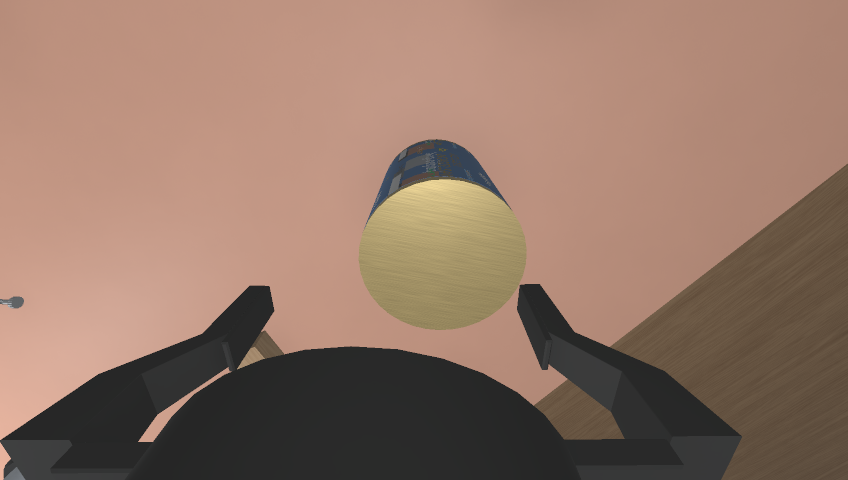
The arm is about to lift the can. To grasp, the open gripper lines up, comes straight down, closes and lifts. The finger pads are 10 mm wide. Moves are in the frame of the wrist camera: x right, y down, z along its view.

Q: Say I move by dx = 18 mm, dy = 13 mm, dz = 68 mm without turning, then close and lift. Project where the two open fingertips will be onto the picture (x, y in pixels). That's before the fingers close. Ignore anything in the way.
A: [357, 302] and [518, 301]

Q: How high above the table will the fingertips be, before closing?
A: 86 mm

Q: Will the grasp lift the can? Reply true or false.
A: false
